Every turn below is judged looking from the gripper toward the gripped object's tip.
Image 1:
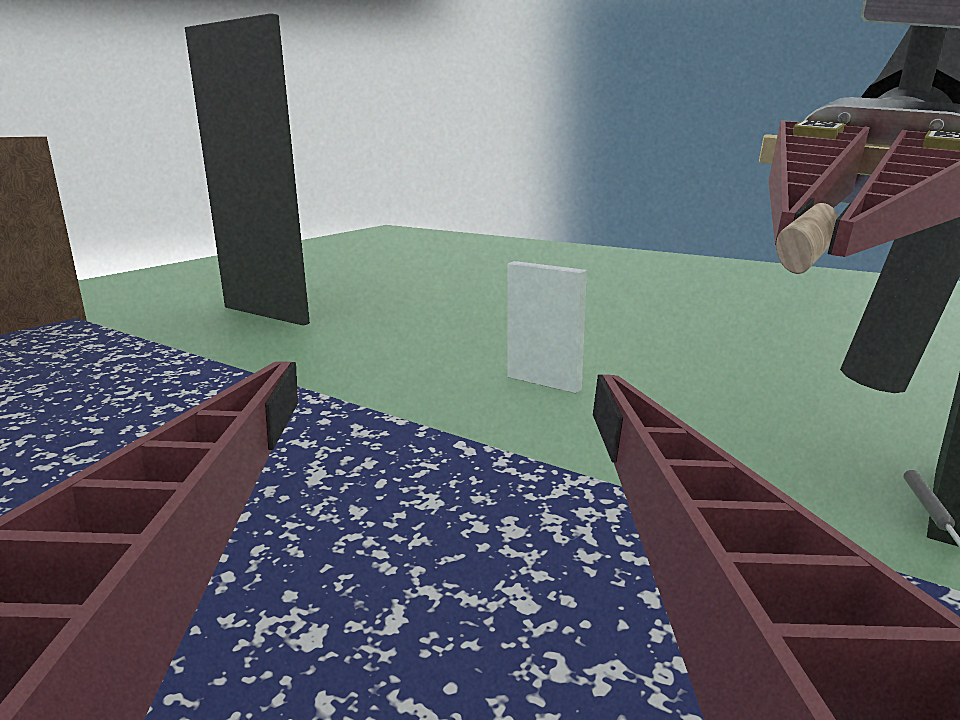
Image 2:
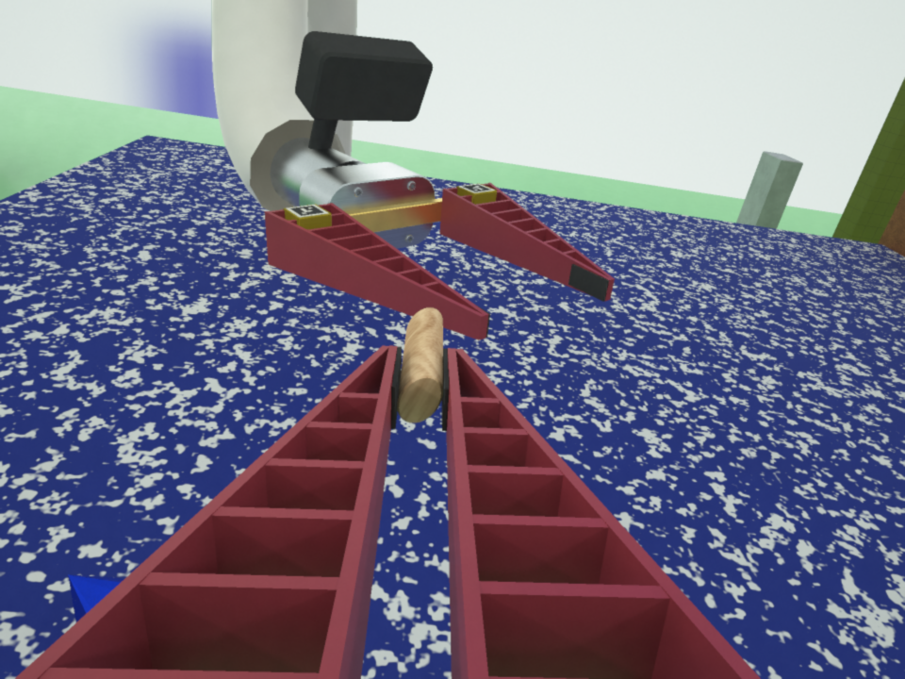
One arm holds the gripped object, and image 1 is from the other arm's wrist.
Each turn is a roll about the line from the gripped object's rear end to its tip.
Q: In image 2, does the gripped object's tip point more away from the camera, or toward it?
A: Away
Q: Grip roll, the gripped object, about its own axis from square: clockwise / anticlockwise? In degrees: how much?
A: Clockwise, 27.1 degrees
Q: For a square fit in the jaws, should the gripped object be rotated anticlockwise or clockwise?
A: Anticlockwise
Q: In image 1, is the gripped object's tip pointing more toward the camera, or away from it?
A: Toward
